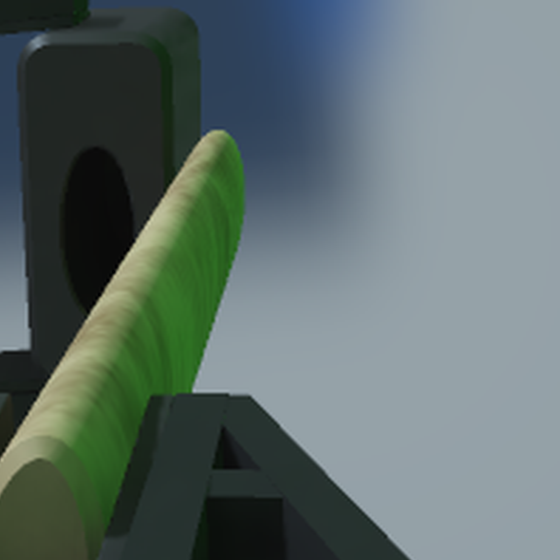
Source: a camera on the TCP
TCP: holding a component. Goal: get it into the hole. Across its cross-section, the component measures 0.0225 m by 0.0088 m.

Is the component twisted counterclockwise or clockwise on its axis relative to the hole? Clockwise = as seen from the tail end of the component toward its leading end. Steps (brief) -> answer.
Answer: Across its leading end, its midline runs from (182, 211) to (235, 219)
Matched to the hole, that would run from (182, 215) to (236, 215)
So it's rolled about 9° clockwise
Final answer: clockwise

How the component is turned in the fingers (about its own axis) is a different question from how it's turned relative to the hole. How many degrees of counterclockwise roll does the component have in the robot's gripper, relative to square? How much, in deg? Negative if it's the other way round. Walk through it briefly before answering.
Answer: Across its leading end, its midline runs from (182, 211) to (235, 219)
Square in the fingers, that would run from (182, 215) to (236, 215)
So it's rolled about 9° clockwise
Final answer: -9

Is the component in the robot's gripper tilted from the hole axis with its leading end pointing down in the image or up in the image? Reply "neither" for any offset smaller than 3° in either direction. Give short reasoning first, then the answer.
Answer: Leading end at (209, 215)
50 mm back along its center line: (162, 320)
If it were straight, that would be at (163, 331)
The difference has a component of 10.3 px up in the image
At about 10.05 px/mm, that's 10.3 / 10.05 = 1.0 mm
Its tail end leans asin(1.0 / 50) = 1° that way, so its leading end points down in the image
Final answer: neither

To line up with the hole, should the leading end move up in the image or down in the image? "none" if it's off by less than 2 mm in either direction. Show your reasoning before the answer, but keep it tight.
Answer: Leading end at (209, 215), hole at (98, 235)
Gap along the axis ≈ 1.8 mm
Pushed straight in, it lands at (210, 212)
Its miss has a component of 23.6 px up in the image
Scale that way ≈ 7.57 px/mm
Offset = 23.6 / 7.57 = 3.1 mm
Final answer: down

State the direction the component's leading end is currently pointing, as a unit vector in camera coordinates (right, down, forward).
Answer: [0.02, -0.21, 0.98]

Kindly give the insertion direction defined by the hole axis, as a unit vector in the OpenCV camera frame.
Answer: [0.02, -0.23, 0.97]

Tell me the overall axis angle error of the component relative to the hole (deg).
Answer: 1°
